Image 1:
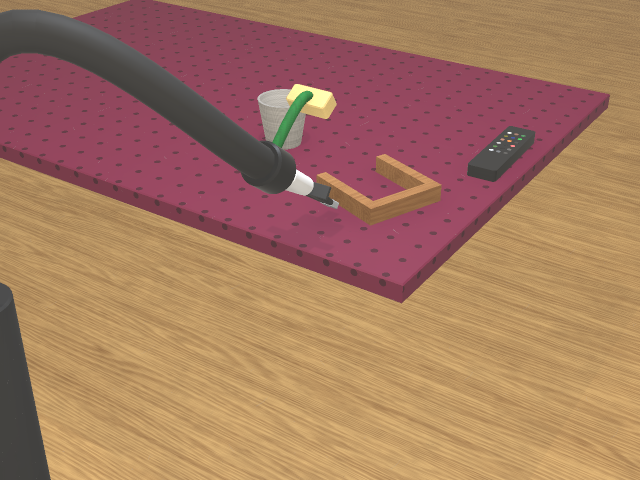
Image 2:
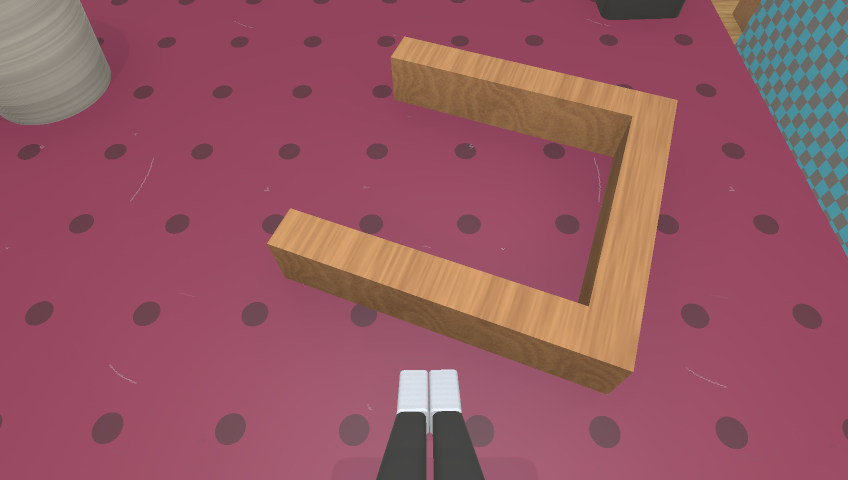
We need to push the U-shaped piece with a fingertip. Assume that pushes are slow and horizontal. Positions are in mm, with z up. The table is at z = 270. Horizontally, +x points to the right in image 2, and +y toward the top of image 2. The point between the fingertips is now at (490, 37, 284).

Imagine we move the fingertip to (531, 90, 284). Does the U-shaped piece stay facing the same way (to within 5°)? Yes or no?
No
